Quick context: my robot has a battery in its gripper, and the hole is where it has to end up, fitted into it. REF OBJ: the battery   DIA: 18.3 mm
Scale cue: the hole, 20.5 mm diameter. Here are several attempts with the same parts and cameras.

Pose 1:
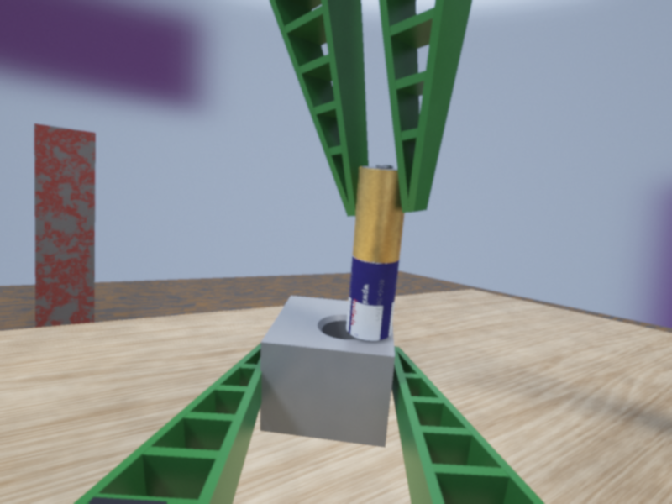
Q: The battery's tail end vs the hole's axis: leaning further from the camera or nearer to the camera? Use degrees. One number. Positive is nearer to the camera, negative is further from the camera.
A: 1
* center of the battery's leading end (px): (368,330)
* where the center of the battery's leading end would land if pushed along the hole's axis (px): (368,333)

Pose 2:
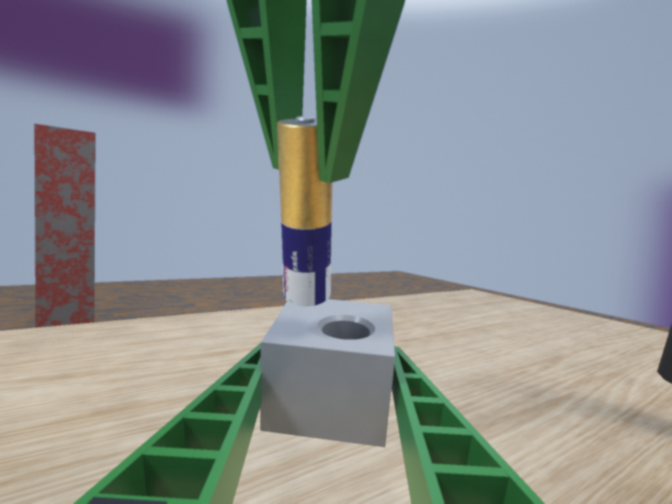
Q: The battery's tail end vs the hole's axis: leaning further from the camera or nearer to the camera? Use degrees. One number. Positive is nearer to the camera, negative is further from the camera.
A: 12
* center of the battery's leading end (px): (307,294)
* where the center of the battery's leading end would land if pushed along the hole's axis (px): (305,331)

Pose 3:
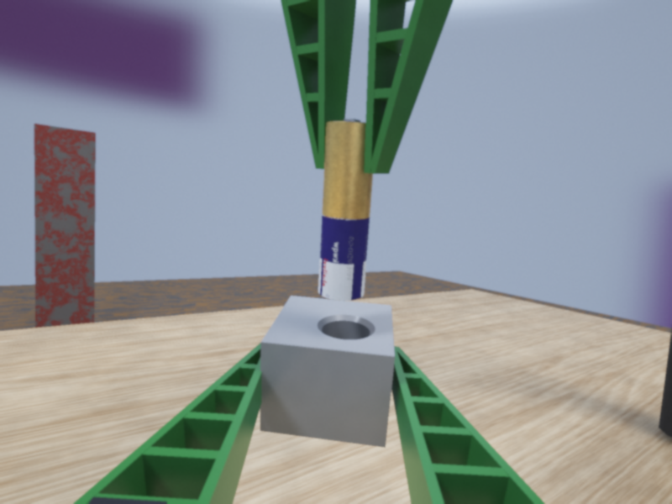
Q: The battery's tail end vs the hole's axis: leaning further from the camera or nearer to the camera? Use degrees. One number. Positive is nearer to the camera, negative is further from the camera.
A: 0
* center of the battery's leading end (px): (341,293)
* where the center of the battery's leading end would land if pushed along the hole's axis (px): (338,329)

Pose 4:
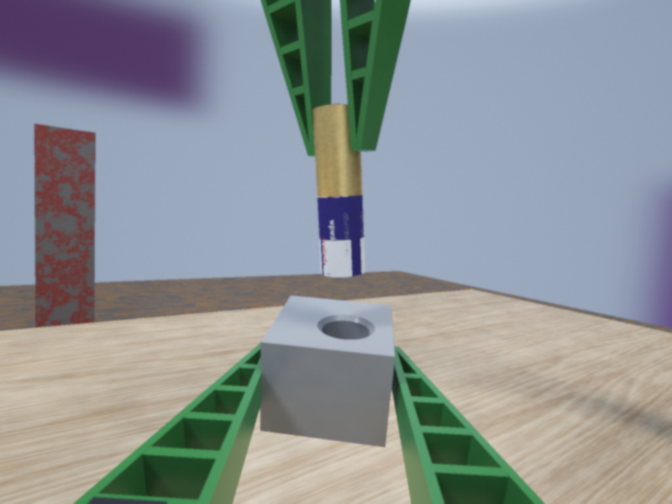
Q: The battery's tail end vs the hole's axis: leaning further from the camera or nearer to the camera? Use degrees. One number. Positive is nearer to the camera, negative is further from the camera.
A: -5
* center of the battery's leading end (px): (342,272)
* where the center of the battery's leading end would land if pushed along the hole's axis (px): (339,323)
